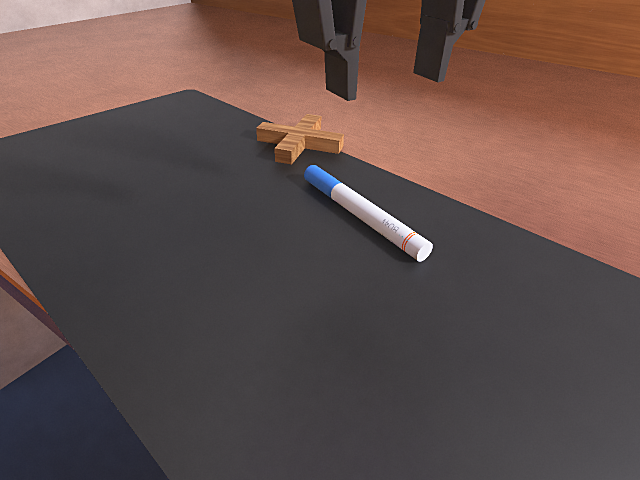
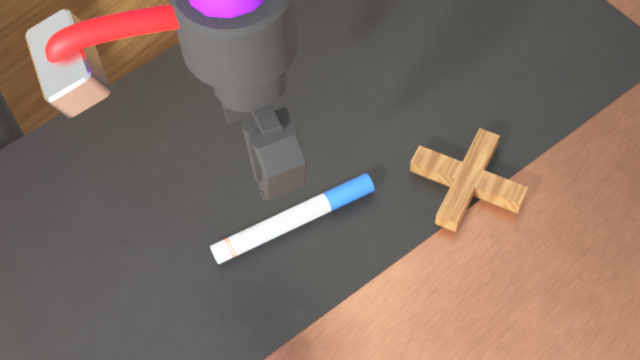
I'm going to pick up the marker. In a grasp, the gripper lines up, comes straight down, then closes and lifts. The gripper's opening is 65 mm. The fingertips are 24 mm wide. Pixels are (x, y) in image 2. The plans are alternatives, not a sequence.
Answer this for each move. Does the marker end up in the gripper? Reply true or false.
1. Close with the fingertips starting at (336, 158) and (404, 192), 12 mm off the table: false
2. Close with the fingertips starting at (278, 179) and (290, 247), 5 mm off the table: true
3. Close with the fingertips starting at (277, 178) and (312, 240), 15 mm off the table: false
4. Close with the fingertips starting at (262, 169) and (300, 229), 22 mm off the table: false
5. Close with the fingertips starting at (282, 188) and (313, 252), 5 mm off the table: true
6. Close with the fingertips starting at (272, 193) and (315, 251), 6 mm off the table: true
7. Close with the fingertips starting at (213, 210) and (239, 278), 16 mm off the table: false
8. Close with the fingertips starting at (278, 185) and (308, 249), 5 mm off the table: true
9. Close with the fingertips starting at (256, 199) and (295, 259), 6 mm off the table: true
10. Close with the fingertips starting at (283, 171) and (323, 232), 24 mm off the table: false
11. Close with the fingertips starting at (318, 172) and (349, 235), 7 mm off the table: true
